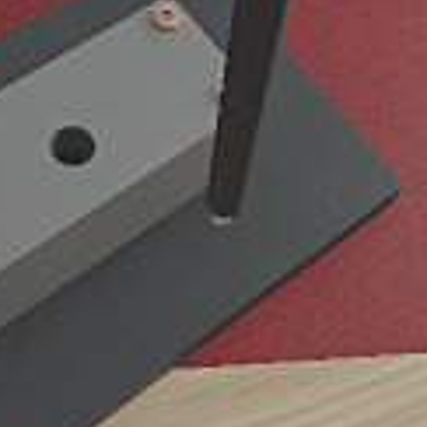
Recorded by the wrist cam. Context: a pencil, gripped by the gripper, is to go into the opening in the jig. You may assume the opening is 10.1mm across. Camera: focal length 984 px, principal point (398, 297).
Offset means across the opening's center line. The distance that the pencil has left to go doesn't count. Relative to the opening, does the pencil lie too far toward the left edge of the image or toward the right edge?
It lies too far toward the right edge.
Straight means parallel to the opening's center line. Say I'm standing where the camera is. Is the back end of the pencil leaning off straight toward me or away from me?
Away
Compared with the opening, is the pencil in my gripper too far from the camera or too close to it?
It's too close to the camera.
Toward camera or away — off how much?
22.5 mm toward the camera.
